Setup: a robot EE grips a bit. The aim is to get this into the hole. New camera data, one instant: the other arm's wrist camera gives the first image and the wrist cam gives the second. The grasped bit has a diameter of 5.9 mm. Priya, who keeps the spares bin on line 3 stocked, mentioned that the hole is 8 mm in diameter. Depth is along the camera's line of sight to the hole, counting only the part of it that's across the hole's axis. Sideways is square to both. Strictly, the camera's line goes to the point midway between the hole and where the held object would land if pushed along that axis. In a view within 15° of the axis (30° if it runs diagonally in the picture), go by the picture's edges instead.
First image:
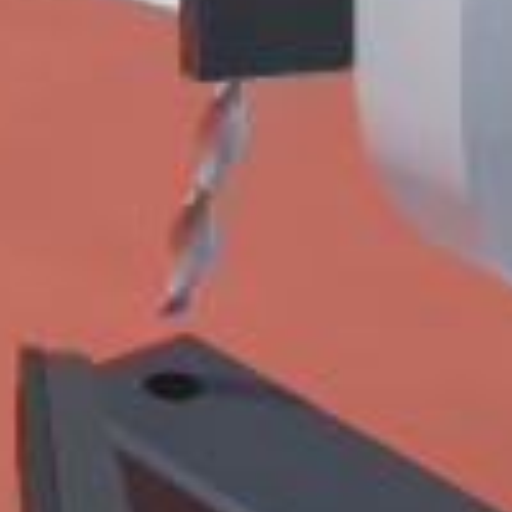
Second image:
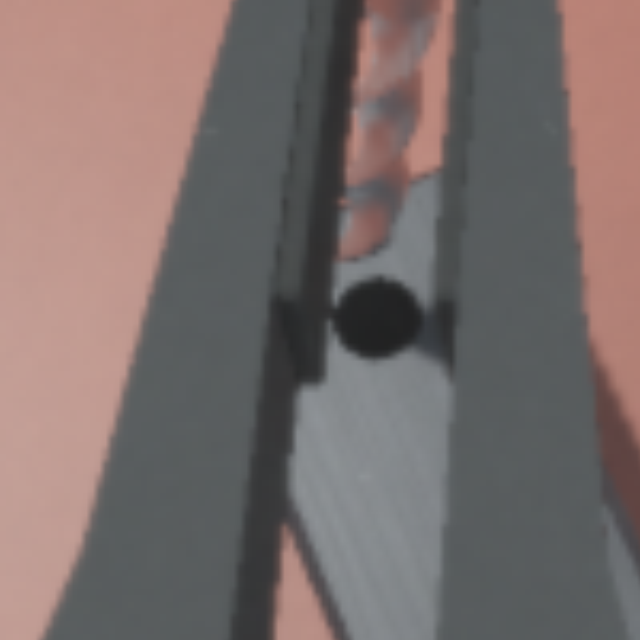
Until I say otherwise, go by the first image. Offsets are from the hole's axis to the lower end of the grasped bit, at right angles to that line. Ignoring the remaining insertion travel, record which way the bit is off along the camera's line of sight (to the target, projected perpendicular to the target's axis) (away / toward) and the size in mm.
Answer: Away, 2.5 mm
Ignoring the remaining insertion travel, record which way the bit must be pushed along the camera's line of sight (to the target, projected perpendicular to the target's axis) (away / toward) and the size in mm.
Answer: Toward, 2.5 mm
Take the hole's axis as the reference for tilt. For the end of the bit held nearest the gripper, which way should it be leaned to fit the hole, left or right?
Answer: left
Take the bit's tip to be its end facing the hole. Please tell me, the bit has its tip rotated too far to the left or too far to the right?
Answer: Too far to the left.
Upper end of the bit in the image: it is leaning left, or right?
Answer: right
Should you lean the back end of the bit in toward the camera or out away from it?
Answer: toward
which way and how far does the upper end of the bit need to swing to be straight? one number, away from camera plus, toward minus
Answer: -3°
